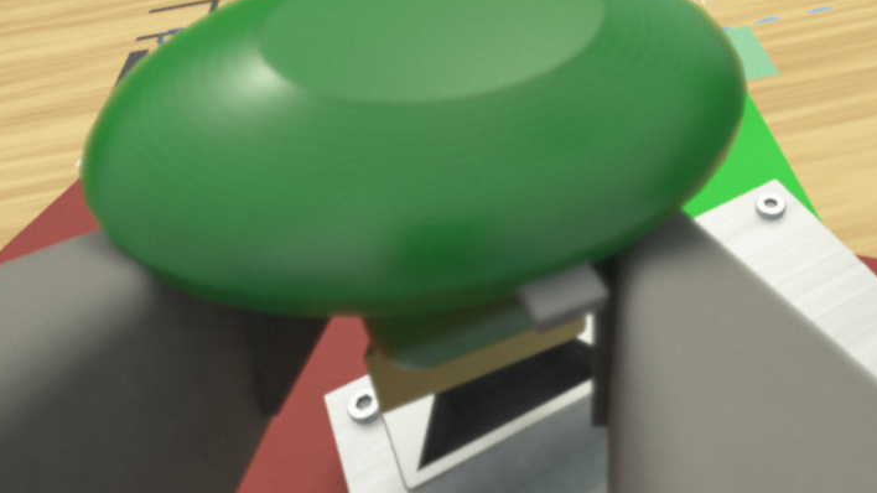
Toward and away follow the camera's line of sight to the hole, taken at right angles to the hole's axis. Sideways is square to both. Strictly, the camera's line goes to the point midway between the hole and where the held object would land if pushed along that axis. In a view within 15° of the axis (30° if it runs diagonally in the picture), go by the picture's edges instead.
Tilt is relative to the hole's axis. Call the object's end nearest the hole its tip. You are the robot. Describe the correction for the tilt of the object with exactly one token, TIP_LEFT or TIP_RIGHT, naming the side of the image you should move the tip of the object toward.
TIP_RIGHT
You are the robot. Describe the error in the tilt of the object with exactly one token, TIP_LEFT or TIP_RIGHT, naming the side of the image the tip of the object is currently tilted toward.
TIP_LEFT
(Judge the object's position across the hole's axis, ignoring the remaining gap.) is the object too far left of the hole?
yes
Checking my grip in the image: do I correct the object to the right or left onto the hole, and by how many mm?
Right, 2.3 mm
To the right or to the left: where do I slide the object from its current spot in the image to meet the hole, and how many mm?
To the right, 2.3 mm
